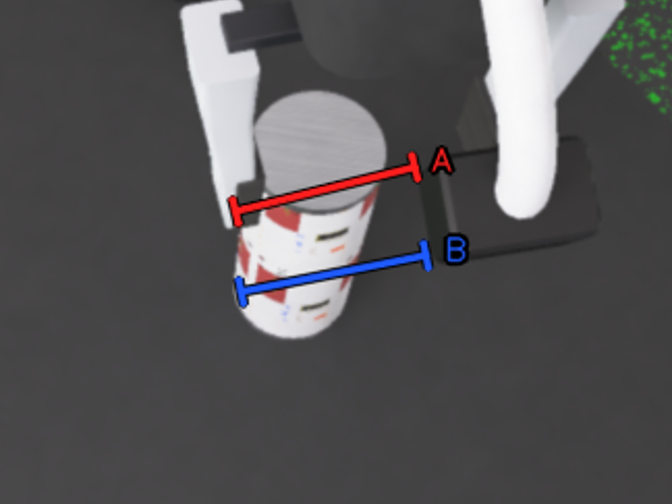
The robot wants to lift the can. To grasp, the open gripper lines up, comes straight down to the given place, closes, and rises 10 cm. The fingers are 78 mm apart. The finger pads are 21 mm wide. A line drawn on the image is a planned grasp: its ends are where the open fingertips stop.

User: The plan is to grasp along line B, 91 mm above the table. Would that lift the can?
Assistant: No.
